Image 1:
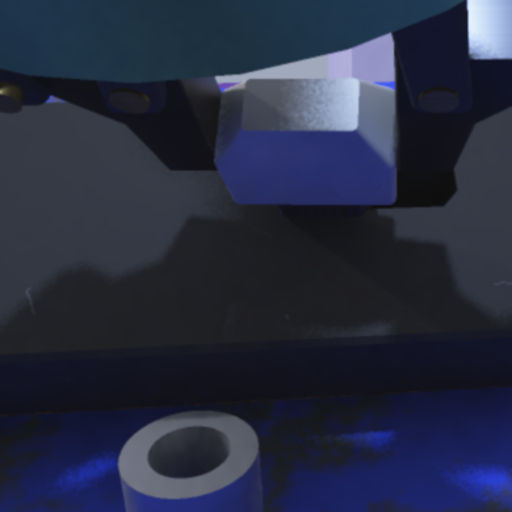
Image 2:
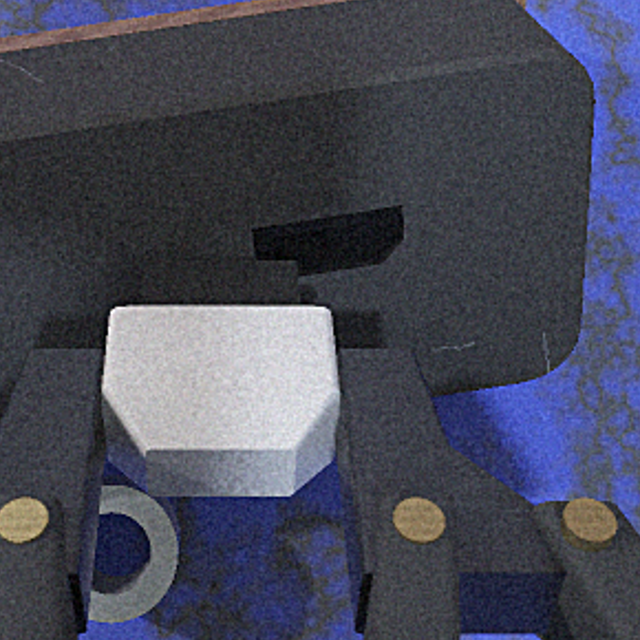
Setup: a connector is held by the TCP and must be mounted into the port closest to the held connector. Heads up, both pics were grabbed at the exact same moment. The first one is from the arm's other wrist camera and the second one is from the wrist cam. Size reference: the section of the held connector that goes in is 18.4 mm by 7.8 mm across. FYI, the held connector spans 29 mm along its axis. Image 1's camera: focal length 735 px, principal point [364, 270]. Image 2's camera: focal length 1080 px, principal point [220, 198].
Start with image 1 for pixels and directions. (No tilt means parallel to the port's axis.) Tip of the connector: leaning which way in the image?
Right
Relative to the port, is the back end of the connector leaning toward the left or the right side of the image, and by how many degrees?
Toward the left side, 6 degrees
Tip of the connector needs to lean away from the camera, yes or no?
No
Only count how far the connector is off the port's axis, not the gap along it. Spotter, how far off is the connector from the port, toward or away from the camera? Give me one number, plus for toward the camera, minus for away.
+4 mm
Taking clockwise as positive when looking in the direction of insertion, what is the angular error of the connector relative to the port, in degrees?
6°
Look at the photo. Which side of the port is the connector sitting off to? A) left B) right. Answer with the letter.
A
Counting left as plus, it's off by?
13 mm
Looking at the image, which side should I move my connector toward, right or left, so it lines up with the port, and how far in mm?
Right, 13 mm
